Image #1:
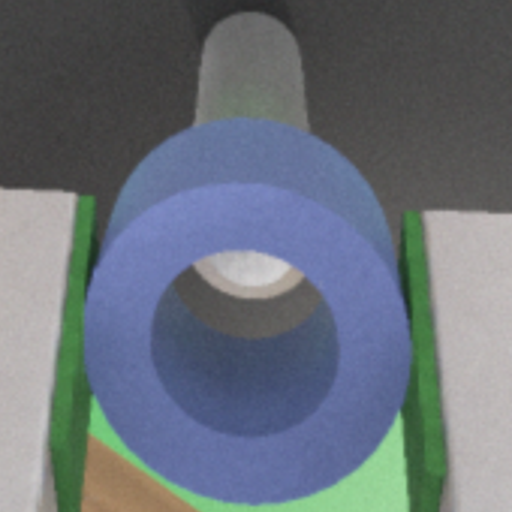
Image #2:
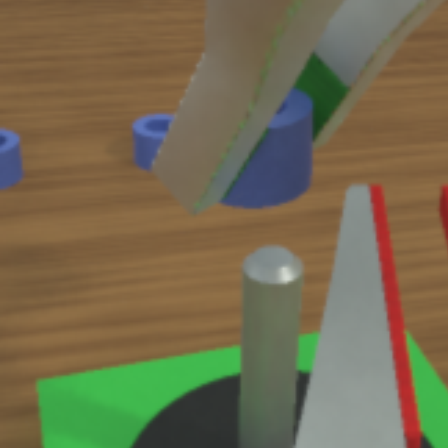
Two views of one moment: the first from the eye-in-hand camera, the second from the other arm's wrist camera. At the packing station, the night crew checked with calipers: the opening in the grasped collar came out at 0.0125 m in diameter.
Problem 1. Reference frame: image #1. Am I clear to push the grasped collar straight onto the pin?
No. Swing the grasped collar's back end 2.3° away from the camera, pivoting on its leading end. Shift the grasped collar 5.0 mm away from the camera. Then push it straight on.
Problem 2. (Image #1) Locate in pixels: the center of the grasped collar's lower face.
[248, 257]
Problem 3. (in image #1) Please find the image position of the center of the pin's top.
[251, 242]
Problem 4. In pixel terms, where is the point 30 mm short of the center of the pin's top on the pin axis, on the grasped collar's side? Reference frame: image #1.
[251, 423]
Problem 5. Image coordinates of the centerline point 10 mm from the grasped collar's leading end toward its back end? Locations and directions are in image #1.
[245, 311]
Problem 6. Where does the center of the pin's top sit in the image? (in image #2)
[273, 257]
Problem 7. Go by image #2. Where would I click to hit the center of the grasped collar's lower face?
[254, 180]
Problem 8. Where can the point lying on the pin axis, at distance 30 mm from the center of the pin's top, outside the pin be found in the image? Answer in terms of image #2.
[278, 115]
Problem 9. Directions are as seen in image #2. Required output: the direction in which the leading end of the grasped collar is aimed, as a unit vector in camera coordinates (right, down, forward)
[0.00, 0.89, 0.46]
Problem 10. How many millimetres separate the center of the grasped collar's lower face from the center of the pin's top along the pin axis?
15.0 mm
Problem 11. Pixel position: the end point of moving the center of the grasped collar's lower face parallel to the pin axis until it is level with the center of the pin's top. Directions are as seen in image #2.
[252, 248]
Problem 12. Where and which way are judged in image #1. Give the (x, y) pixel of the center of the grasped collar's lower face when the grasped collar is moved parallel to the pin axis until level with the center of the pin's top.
[248, 185]
